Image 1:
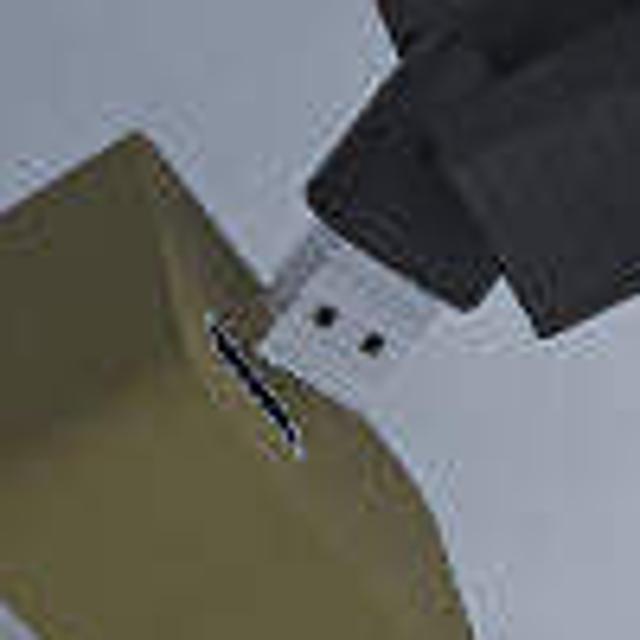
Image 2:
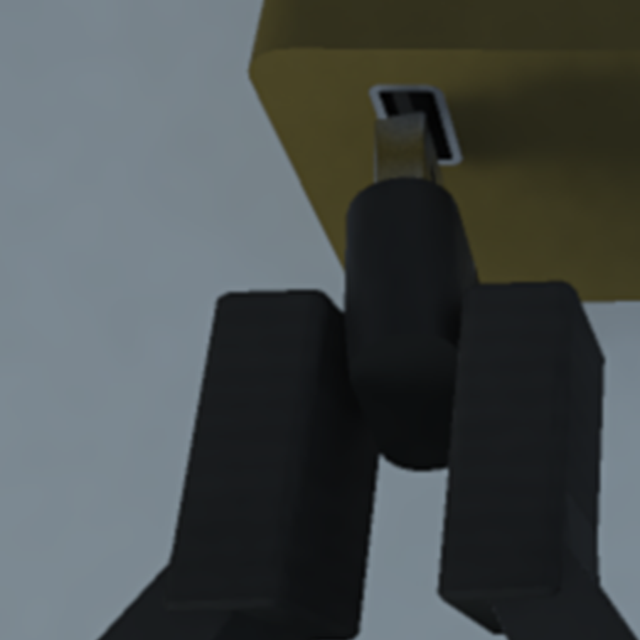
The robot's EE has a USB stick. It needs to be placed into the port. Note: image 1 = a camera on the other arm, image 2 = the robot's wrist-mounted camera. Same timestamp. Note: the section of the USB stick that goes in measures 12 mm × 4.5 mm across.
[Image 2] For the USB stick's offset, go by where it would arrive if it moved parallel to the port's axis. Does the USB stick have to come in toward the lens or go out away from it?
in
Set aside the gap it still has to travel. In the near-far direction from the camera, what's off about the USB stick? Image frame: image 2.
It's too far from the camera.
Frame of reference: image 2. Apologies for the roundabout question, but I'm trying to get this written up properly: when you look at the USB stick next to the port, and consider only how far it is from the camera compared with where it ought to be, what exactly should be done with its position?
Move it closer to the camera
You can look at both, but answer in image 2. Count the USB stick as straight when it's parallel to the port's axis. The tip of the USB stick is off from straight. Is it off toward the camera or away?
away
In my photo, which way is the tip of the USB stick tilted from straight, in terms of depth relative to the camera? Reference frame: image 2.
Away from the camera
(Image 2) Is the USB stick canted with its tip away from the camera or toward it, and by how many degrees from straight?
Tip away from the camera, 20°
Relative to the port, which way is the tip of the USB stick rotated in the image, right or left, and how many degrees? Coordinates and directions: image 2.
Left, 6 degrees
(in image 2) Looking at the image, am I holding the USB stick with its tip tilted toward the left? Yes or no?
Yes
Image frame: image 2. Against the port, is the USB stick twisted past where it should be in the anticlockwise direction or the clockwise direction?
anticlockwise
